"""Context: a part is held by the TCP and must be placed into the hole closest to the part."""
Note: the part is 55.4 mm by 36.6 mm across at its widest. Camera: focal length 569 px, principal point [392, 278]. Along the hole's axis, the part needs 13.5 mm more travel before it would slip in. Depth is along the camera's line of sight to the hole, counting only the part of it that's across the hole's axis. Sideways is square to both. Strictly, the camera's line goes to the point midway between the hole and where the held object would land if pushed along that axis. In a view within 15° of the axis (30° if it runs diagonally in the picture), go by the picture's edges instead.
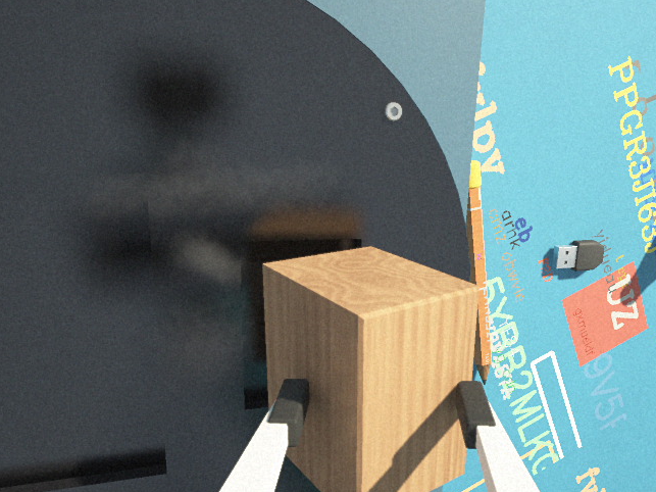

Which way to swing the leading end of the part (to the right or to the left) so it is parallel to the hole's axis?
right

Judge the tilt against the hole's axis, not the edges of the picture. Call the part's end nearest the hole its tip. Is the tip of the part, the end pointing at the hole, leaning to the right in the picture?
No

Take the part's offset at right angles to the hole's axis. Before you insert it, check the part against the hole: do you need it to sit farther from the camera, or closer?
Closer

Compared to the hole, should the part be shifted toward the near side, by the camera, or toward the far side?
Toward the near side, 1.4 mm.

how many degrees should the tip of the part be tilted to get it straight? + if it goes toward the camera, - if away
-9°

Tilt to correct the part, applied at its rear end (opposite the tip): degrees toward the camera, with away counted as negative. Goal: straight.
9°

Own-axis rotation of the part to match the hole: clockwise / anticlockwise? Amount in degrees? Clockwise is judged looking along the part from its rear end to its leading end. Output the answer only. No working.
2 deg clockwise

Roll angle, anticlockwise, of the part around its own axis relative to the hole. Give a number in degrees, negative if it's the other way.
2

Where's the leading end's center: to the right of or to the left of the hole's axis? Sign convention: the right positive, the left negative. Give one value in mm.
2.5
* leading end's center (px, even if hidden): [319, 340]
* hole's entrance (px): [302, 325]
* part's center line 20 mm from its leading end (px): [356, 364]
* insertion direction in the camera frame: [-0.32, -0.28, 0.90]
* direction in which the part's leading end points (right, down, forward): [-0.61, -0.25, 0.75]
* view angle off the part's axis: 38 deg
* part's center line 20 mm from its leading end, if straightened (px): [334, 367]
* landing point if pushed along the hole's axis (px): [311, 324]
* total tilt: 19 deg
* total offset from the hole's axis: 2.9 mm
